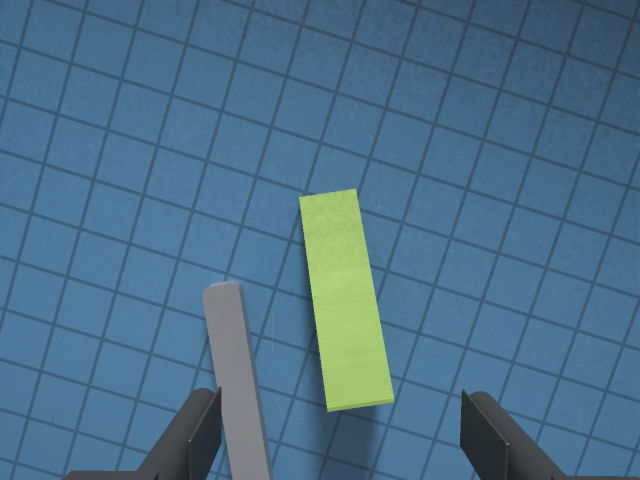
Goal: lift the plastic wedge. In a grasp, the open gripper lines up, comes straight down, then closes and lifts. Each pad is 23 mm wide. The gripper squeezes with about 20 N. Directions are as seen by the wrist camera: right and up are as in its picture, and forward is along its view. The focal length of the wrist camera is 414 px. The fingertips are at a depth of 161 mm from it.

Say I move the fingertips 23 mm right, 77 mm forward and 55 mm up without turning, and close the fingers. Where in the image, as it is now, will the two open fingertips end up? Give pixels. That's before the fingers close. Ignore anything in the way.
(293, 262) and (455, 264)

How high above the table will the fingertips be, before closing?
8 mm

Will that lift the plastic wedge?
Yes.

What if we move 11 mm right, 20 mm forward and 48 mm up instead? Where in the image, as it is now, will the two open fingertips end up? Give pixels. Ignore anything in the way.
(257, 286) and (469, 289)

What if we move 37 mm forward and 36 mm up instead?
(240, 307) and (434, 309)

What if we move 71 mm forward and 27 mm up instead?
(251, 313) and (417, 315)

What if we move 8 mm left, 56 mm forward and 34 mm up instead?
(231, 304) and (409, 306)
